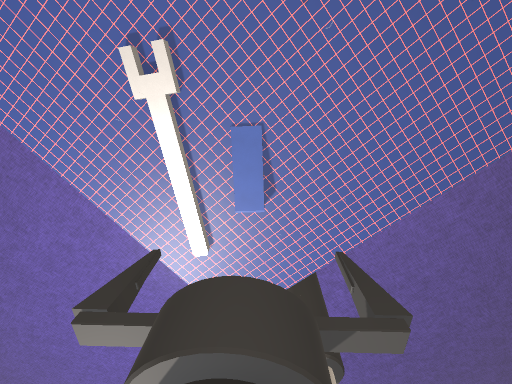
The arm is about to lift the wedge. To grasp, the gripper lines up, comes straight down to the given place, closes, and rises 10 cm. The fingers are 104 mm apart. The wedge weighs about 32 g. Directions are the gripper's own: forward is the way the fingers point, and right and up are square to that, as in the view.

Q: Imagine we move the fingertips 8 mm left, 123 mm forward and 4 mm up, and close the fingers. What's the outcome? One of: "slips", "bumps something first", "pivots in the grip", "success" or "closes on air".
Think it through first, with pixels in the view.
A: Open fingertips: (198, 180) and (295, 180)
Their height above the table: 18 mm
Way in: clear.
Between the pads: nothing. They close 3 mm short of it.
Answer: closes on air
